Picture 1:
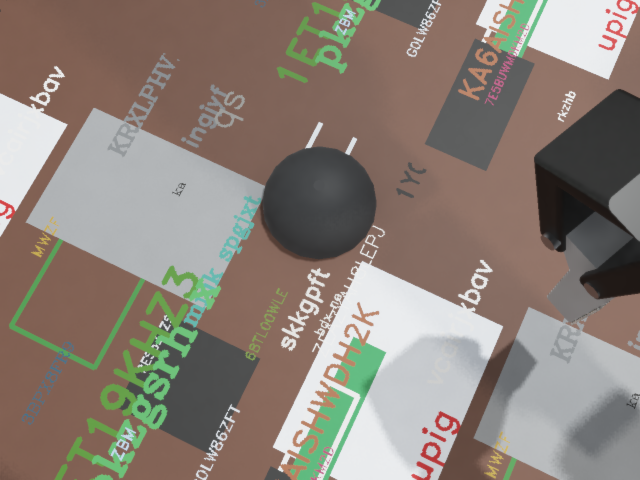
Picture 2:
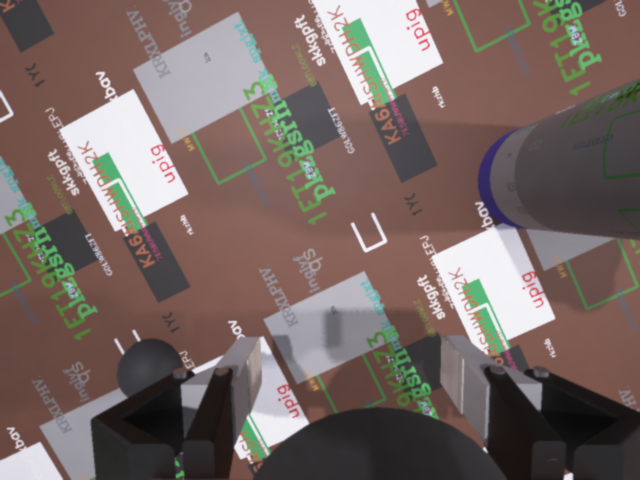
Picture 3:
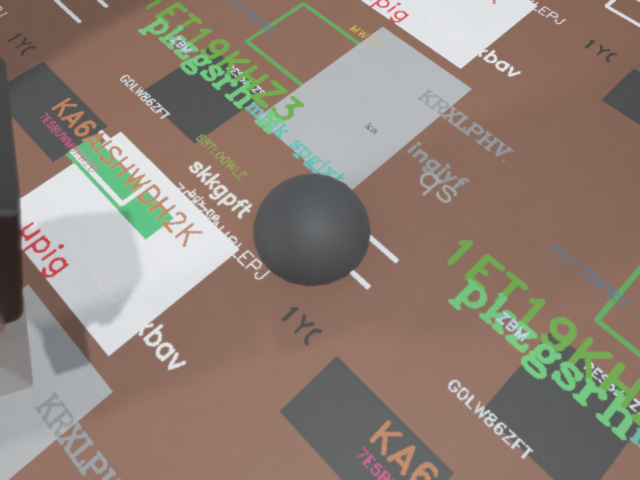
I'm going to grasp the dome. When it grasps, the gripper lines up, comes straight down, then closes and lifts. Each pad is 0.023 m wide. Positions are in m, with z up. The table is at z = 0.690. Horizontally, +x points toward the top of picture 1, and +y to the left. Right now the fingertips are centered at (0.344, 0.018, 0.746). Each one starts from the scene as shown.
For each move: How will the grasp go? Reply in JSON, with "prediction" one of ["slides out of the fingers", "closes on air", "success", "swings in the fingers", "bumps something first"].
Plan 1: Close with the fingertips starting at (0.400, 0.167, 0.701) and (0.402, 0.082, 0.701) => {"prediction": "slides out of the fingers"}
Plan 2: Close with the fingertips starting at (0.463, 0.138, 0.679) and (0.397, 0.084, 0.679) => {"prediction": "bumps something first"}
